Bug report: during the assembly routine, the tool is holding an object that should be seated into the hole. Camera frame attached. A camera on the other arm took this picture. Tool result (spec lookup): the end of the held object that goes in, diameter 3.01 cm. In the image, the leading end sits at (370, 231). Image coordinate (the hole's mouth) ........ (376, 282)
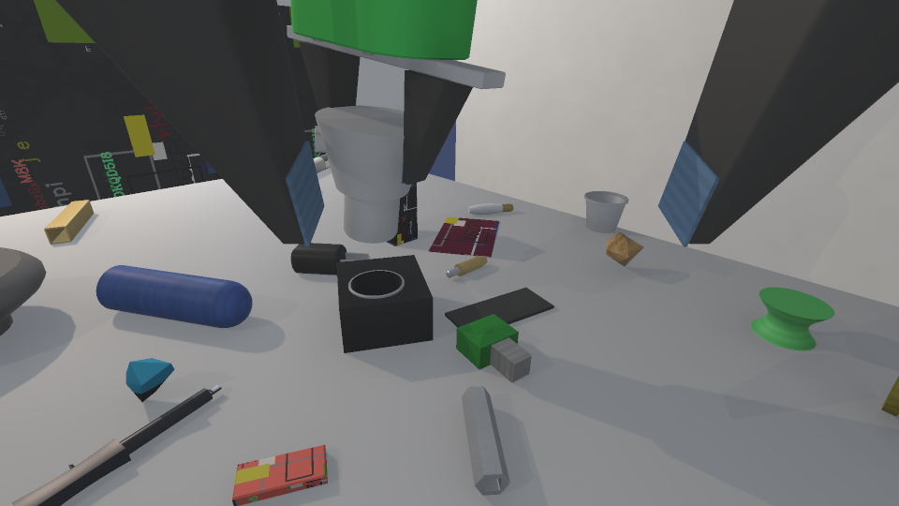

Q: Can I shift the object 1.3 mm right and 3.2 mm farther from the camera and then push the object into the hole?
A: No. That move goes the wrong way. Tilt the object's top 6° left and 6° farther from the camera, pivoting on its leading end. Move the object 1.3 mm right and 3.2 mm closer to the camera. Then slide it straight in.

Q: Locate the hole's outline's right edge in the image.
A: (402, 280)

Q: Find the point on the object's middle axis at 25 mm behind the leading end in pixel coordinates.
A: (372, 190)

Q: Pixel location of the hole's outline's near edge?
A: (377, 295)

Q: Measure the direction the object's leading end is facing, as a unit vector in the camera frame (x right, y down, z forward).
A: [-0.13, 0.86, 0.50]

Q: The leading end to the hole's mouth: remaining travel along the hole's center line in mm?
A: 31.9 mm

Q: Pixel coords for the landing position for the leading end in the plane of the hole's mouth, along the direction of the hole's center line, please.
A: (374, 280)

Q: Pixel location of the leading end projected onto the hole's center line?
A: (373, 233)
